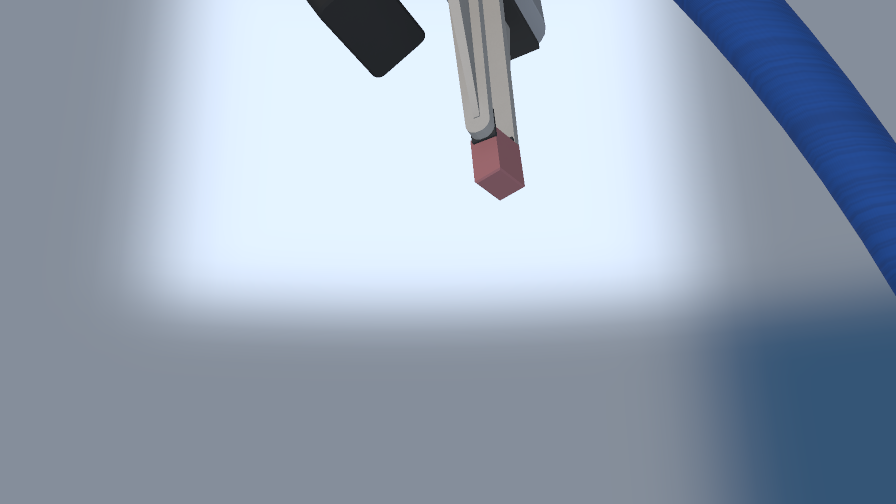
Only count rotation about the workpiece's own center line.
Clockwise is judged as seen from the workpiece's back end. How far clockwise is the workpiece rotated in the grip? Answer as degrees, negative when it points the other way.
14
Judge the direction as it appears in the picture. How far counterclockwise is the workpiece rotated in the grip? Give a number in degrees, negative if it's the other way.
14
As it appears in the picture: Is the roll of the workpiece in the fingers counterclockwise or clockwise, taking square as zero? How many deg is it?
Counterclockwise, 14°
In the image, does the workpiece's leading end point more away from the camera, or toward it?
Toward
